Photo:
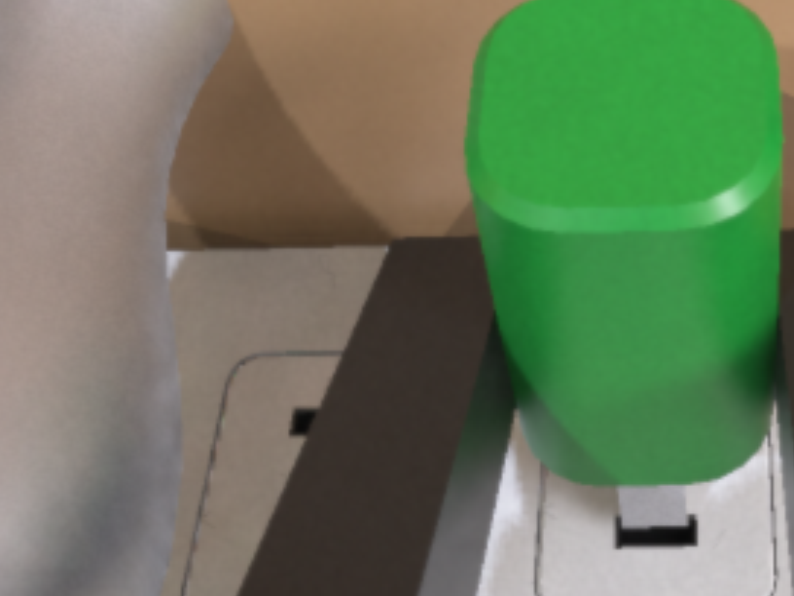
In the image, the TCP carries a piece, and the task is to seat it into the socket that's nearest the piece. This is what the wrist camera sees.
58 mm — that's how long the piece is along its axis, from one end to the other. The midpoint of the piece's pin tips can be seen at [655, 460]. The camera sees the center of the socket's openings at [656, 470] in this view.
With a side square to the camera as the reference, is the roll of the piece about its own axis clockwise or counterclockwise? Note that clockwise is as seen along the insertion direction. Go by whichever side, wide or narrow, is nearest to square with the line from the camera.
Clockwise
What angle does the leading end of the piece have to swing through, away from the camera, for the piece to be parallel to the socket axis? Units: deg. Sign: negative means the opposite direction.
0
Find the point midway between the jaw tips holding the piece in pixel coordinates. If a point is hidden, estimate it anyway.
[645, 302]
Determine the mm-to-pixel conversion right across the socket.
9.8
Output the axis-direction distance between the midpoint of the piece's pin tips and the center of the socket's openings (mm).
2.4 mm
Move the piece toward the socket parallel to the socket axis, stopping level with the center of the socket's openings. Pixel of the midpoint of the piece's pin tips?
[656, 471]
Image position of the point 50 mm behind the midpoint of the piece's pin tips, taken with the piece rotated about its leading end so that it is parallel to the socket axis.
[629, 164]
